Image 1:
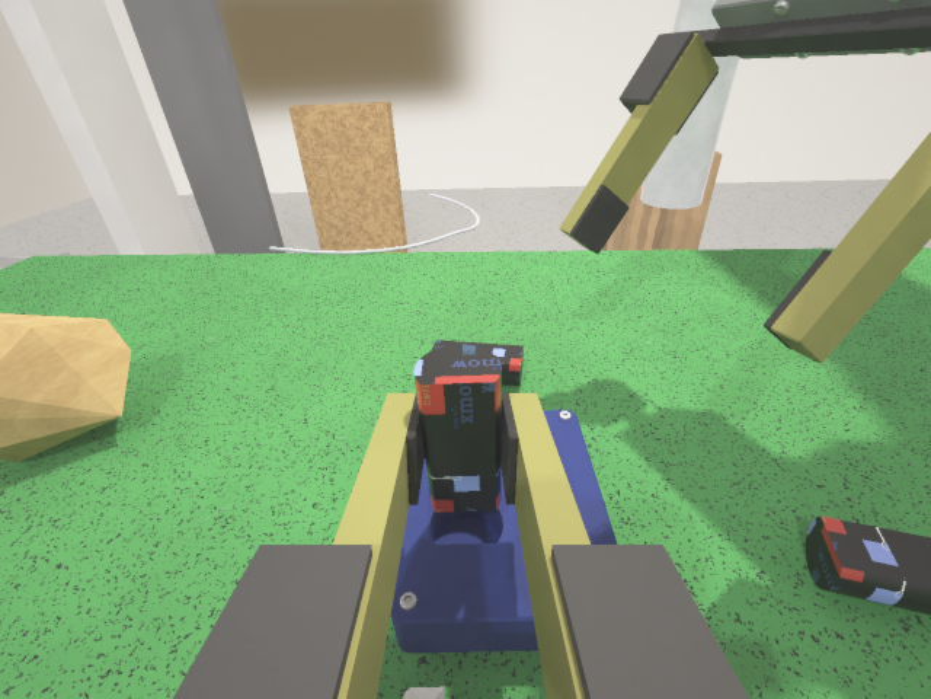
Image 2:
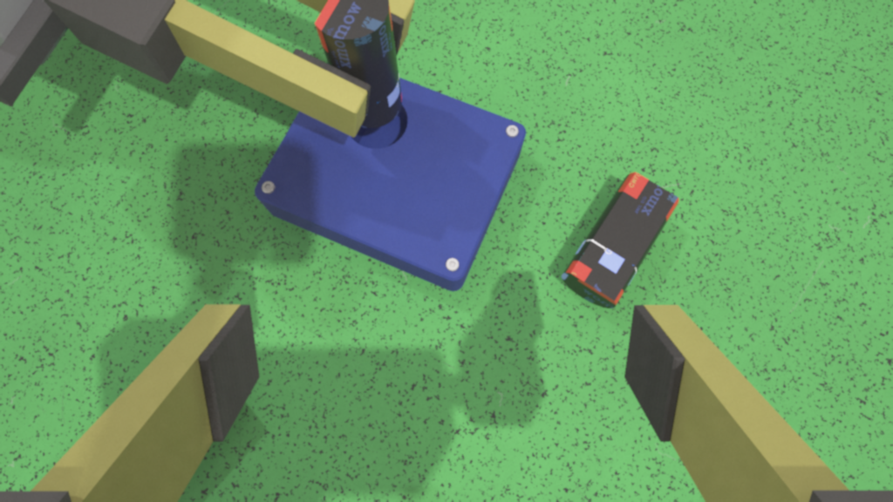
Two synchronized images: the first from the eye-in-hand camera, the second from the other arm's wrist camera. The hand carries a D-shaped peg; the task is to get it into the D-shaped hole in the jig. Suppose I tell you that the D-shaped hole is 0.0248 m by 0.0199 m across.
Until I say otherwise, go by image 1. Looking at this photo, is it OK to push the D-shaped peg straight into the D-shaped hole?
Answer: Yes. It's lined up and straight, so push it straight in.

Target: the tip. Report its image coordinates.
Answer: (465, 494)

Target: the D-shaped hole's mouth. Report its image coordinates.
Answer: (466, 523)

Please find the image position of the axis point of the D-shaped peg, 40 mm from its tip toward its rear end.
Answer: (459, 396)

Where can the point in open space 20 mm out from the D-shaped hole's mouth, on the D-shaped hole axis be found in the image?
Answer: (464, 483)

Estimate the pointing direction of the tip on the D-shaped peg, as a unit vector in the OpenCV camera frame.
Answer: [0.04, 0.84, 0.54]

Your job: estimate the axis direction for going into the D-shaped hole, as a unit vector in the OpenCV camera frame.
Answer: [0.04, 0.84, 0.54]

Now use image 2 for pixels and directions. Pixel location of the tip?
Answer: (371, 101)

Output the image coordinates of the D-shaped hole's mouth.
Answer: (376, 120)

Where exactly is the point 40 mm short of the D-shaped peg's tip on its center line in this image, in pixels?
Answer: (354, 28)

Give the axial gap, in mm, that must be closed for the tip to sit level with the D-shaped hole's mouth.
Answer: 15 mm

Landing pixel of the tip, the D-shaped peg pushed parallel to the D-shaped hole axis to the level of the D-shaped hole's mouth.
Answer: (376, 121)

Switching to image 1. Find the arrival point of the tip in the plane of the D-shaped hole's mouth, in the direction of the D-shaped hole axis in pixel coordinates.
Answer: (467, 523)

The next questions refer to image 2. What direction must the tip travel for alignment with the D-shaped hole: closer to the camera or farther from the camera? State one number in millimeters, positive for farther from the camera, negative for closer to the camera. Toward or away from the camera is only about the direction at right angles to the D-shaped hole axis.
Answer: 0

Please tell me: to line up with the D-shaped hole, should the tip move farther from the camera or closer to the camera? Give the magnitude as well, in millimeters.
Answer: 0 mm
